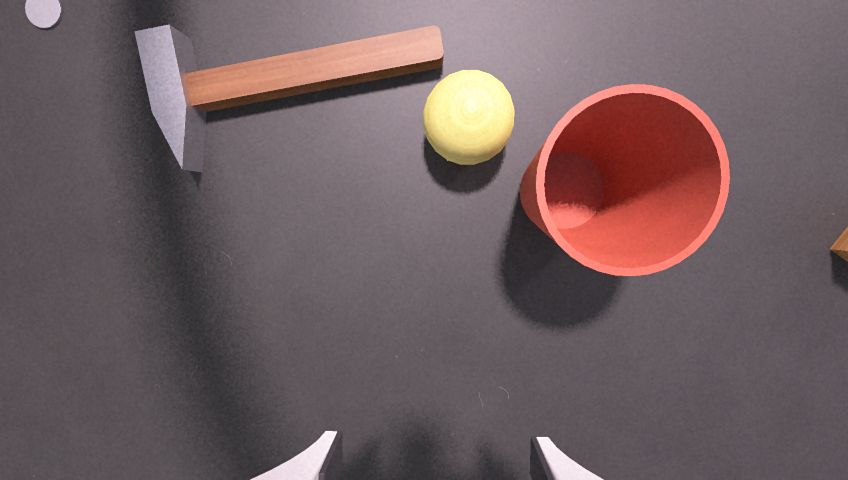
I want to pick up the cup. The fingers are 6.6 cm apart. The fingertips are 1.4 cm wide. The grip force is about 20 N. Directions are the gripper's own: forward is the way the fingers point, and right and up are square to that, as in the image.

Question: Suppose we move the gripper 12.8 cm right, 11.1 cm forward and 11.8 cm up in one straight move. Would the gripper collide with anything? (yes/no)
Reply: yes

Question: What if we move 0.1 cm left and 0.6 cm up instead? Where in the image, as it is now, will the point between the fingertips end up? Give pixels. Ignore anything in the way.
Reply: (433, 435)

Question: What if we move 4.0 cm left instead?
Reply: (322, 448)

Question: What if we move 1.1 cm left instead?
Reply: (403, 450)

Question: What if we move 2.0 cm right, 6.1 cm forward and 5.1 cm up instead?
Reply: (478, 279)

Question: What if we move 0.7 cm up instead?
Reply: (435, 433)
